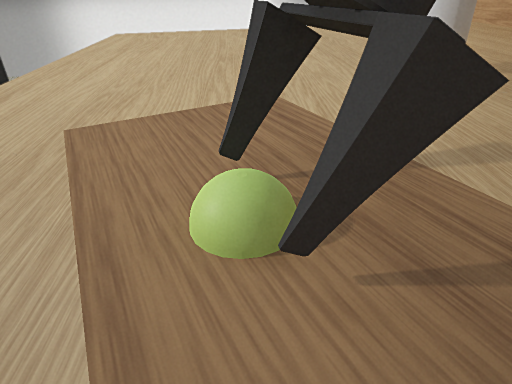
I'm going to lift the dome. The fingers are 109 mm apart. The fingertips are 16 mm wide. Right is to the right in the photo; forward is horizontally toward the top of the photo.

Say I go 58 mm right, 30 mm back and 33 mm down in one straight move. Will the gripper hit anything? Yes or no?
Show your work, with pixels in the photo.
Path of the gripper's tip: (253, 194) to (359, 270)
Height above the table: 18 mm to -15 mm
After 33 mm, a finger hits the table at (274, 187).
Answer: Yes
